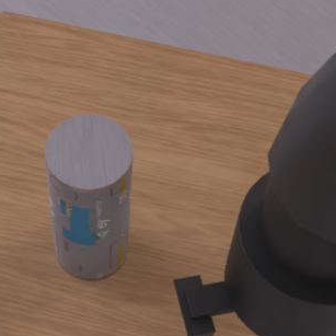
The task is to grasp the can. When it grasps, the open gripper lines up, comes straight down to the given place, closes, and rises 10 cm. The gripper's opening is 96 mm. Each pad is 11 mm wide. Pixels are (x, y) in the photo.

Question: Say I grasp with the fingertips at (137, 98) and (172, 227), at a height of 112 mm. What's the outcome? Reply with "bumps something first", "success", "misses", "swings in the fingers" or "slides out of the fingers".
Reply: misses
